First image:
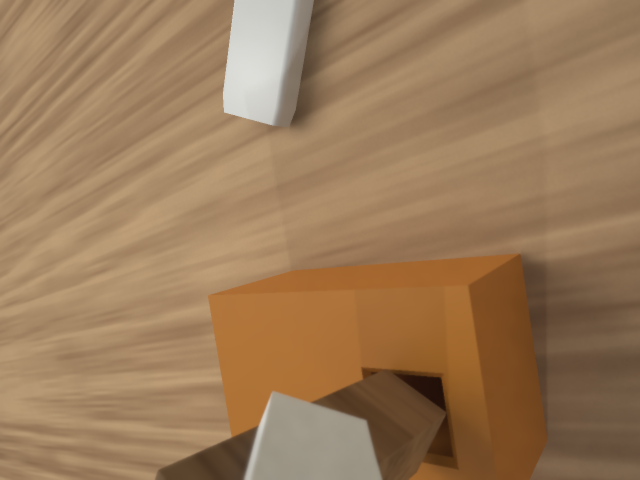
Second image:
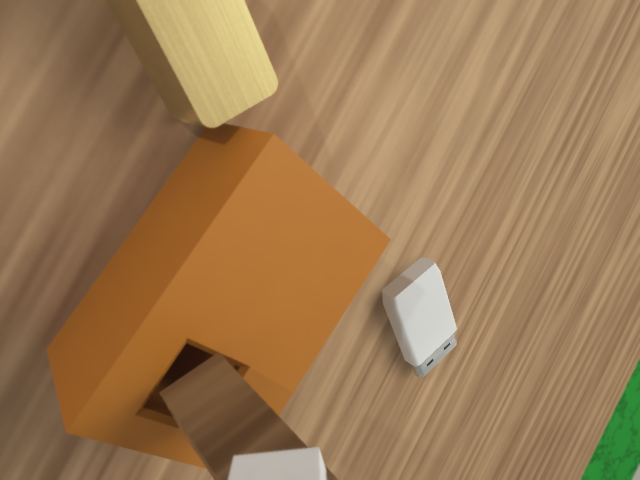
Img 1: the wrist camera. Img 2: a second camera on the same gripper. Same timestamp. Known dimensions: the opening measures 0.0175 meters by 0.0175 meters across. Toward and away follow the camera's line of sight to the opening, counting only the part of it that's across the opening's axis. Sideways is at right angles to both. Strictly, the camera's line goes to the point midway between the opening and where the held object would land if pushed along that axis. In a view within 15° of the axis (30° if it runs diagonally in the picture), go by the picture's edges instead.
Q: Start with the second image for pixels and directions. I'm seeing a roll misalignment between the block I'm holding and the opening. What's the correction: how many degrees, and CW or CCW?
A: 31° CCW

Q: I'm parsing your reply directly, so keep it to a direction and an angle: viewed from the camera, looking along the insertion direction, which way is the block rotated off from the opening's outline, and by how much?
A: clockwise 31°

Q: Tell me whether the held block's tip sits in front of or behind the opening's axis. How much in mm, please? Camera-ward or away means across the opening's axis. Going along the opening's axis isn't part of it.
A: 0 mm

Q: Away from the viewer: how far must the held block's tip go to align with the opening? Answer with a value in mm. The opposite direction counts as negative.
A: 0

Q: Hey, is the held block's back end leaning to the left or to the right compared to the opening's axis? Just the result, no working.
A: Right

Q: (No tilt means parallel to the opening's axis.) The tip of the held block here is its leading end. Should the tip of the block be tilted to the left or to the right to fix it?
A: The tip should be tilted to the right.

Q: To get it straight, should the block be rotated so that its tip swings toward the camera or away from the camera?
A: Away from the camera

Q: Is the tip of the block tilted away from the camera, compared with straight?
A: No
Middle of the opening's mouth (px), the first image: x=407, y=415
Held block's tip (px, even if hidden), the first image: x=403, y=418
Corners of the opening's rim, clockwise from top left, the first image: x=367, y=374, x=438, y=380, x=450, y=461, x=379, y=447
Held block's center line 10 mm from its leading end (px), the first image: x=380, y=433
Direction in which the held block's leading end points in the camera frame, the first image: [0.59, 0.01, 0.81]
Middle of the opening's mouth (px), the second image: x=196, y=389
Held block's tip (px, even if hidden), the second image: x=198, y=390
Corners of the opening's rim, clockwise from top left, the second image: x=188, y=345, x=242, y=369, x=203, y=429, x=144, y=410
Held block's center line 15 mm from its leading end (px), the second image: x=229, y=429
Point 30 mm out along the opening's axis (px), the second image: x=250, y=468
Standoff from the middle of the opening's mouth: 1 mm
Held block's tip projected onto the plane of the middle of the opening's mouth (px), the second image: x=196, y=387
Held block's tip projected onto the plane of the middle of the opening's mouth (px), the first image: x=405, y=415

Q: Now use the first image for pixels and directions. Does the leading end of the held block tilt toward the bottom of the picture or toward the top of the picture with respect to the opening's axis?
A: Down

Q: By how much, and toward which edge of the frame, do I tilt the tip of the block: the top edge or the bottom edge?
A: 5° toward the top edge
